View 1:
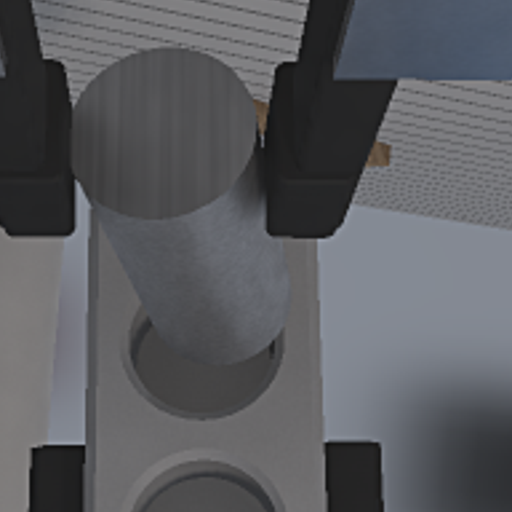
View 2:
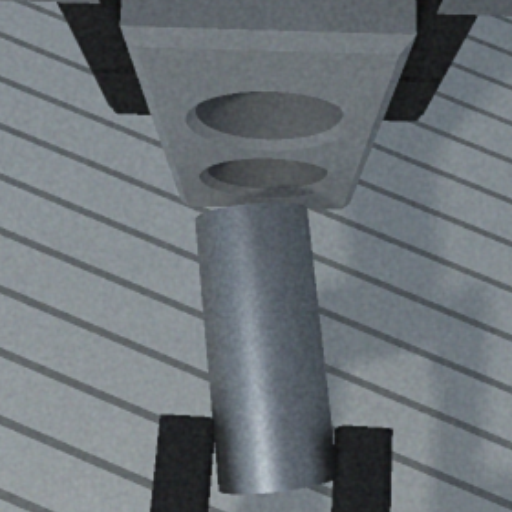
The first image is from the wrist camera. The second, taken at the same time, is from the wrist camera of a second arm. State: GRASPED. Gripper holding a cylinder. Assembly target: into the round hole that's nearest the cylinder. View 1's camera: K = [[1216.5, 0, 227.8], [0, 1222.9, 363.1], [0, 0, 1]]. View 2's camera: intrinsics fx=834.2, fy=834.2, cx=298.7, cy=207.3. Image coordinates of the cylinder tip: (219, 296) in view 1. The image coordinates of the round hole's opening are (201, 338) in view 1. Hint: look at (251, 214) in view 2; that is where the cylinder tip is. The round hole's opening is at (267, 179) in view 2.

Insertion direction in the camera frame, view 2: [0.01, -0.97, 0.26]
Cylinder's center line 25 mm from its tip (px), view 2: (261, 319)
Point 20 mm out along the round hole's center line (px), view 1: (198, 306)
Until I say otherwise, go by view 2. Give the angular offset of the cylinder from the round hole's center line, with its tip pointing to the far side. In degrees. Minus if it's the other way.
-4
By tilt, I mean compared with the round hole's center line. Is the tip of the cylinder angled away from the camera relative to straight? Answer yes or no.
no
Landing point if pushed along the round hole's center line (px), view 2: (252, 186)
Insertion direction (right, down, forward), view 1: [0.00, 0.26, 0.96]
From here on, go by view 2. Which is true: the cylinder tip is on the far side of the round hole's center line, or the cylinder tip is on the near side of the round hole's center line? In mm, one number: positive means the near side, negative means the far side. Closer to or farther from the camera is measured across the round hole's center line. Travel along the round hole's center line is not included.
-6.1
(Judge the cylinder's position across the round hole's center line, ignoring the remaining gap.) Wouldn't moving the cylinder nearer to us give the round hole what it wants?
Yes
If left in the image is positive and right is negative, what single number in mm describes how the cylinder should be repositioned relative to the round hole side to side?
-3.6 mm
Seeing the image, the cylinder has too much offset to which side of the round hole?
The left
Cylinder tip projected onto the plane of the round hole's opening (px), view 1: (220, 308)
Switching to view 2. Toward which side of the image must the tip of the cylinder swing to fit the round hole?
Right
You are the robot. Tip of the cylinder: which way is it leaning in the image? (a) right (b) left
b
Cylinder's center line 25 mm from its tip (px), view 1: (200, 241)
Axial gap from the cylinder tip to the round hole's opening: 7.1 mm
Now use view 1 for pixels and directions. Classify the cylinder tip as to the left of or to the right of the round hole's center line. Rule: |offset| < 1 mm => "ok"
Right
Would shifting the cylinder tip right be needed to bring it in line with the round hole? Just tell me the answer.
No
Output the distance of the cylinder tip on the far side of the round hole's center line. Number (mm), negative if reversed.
5.9
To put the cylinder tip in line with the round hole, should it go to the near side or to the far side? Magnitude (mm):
5.9 mm to the near side
